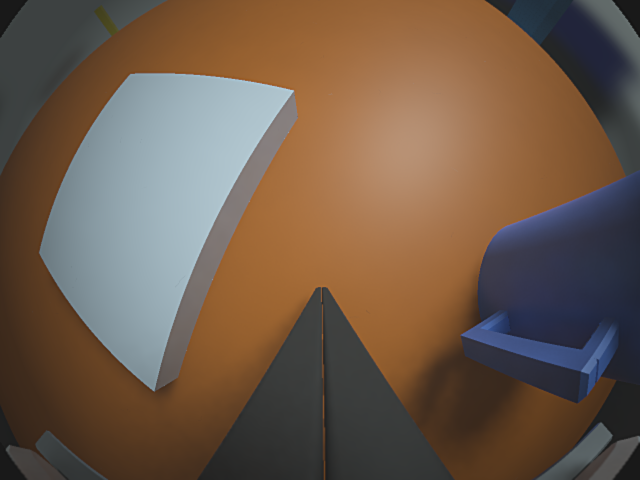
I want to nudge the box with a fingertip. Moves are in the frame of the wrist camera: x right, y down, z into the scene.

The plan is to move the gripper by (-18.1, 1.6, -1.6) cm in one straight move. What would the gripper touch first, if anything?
The box
